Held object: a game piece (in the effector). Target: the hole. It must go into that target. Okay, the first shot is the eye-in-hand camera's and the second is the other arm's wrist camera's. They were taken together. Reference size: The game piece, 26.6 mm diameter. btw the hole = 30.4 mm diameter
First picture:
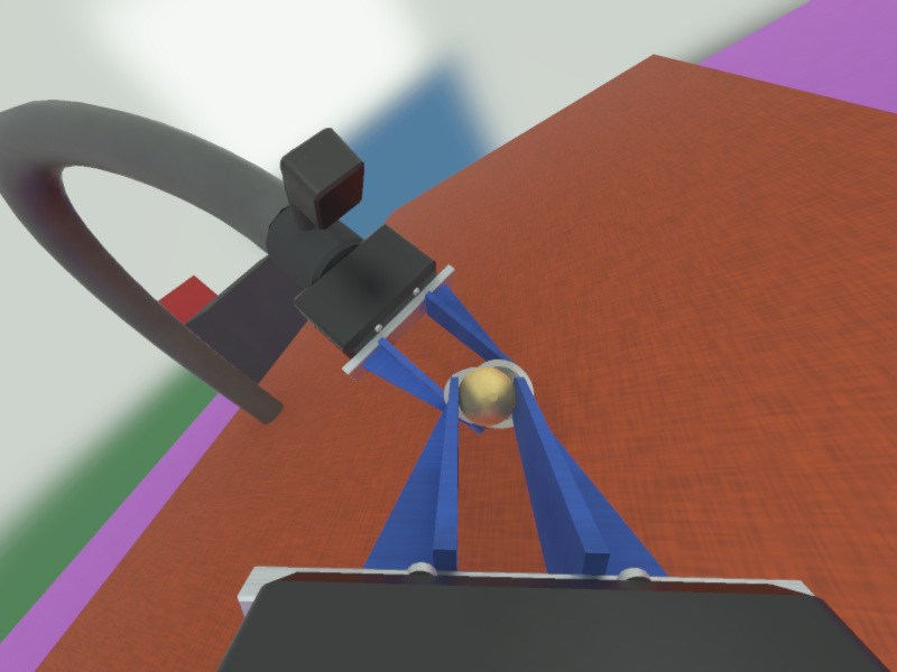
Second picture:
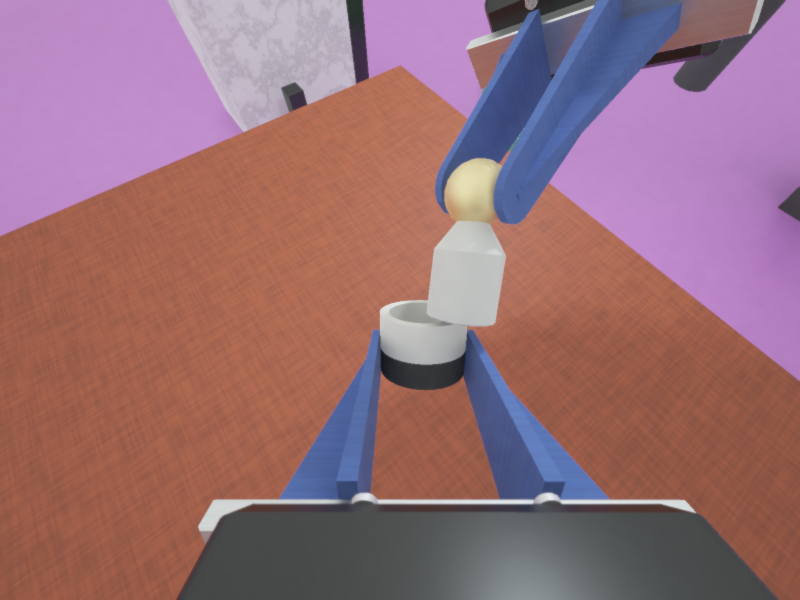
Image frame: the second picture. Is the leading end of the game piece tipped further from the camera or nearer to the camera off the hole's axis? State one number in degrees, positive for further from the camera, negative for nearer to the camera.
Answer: -6.1
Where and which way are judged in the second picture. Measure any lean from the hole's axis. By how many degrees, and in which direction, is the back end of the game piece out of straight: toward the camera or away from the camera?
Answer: 6.1°, away from the camera
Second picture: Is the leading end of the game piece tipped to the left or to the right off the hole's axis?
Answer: left
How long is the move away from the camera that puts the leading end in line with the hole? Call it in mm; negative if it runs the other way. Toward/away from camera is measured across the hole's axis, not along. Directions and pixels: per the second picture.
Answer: 11.4
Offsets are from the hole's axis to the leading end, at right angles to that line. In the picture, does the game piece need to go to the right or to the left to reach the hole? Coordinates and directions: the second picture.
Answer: It needs to go to the left.
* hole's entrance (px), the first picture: [500, 392]
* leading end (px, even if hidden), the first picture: [467, 394]
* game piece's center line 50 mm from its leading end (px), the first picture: [488, 396]
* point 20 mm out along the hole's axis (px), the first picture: [510, 388]
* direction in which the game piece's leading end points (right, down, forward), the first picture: [-0.10, 0.16, 0.98]
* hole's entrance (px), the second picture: [423, 311]
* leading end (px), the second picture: [460, 317]
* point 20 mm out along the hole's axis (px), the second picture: [424, 266]
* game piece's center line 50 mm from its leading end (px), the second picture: [478, 184]
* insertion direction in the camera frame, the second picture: [0.00, 0.96, 0.26]
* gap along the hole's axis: 1.8 mm
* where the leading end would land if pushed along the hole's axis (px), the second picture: [459, 322]
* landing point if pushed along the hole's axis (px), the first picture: [467, 394]
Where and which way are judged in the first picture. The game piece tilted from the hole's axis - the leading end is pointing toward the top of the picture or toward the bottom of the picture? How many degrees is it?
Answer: up, 7.6°
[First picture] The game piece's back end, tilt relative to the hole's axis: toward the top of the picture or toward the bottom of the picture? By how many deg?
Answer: down, 7.6°
